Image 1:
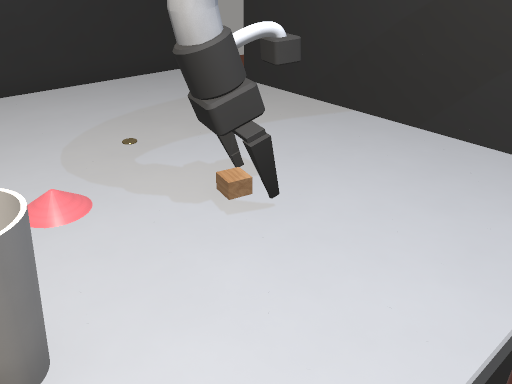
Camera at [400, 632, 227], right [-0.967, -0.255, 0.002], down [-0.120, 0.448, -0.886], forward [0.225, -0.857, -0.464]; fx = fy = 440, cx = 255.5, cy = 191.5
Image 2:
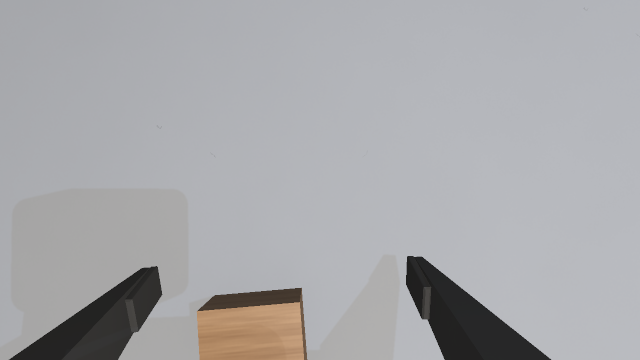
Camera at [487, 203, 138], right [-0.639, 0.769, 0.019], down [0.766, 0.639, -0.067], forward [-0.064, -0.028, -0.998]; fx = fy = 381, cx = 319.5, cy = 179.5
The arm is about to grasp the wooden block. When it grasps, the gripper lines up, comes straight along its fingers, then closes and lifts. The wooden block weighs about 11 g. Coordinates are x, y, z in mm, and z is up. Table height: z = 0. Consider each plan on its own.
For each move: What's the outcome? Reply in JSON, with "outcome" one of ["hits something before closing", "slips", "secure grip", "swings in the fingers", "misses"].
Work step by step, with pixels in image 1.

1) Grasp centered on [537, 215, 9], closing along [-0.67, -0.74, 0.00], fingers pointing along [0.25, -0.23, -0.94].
Open fingertips: [199, 191] and [260, 173]
Their height above the table: 9 mm
Way in: clear.
The fingers overlap it by 14 mm from their tips.
Width at the pads: 29 mm
Once gripped, the pads press on it head-on.
Weight: about 11 g
Center of mass: [234, 182]
The pads can hold that.
Answer: {"outcome": "secure grip"}

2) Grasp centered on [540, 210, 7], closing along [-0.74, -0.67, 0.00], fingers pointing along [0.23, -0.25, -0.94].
Open fingertips: [197, 189] and [261, 174]
Their height above the table: 7 mm
Way in: clear.
The fingers overlap it by 16 mm from their tips.
Width at the pads: 28 mm
Once gripped, the pads press on it head-on.
Weight: about 11 g
Center of mass: [234, 182]
The pads can hold that.
Answer: {"outcome": "secure grip"}

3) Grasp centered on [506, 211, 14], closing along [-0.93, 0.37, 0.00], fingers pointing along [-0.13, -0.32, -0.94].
Open fingertips: [231, 170] and [290, 189]
Their height above the table: 14 mm
Way in: clear.
The fingers overlap it by 8 mm from their tips.
They meet a corner or a slope.
That's too steep for friction to hold.
Answer: {"outcome": "slips"}

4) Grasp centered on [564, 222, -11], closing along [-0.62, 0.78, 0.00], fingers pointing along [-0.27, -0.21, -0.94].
Open fingertips: [197, 183] and [218, 214]
Their height above the table: -11 mm
Way in: a finger hits the table at [210, 207].
Answer: {"outcome": "hits something before closing"}

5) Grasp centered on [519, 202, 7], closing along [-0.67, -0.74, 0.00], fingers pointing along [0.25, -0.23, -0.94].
Open fingertips: [220, 189] and [278, 172]
Their height above the table: 7 mm
Way in: clear.
The fingers overlap it by 17 mm from their tips.
Width at the pads: 28 mm
Once gripped, the pads press on it head-on.
Weight: about 11 g
Center of mass: [234, 182]
The pads can hold that.
Answer: {"outcome": "secure grip"}

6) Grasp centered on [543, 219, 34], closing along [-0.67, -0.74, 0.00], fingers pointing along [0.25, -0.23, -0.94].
Open fingertips: [190, 171] and [254, 155]
Their height above the table: 34 mm
Way in: clear.
Between the pads: nothing. They close 12 mm short of it.
Answer: {"outcome": "misses"}

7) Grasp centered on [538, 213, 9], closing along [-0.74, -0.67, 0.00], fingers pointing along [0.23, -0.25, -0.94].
Open fingertips: [197, 188] and [261, 174]
Their height above the table: 9 mm
Way in: clear.
The fingers overlap it by 14 mm from their tips.
Width at the pads: 28 mm
Once gripped, the pads press on it head-on.
Weight: about 11 g
Center of mass: [234, 182]
The pads can hold that.
Answer: {"outcome": "secure grip"}

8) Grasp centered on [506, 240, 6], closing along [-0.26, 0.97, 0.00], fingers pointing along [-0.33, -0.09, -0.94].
Open fingertips: [252, 181] and [252, 217]
Their height above the table: 6 mm
Way in: a finger hits the wooden block at [243, 170].
Answer: {"outcome": "hits something before closing"}
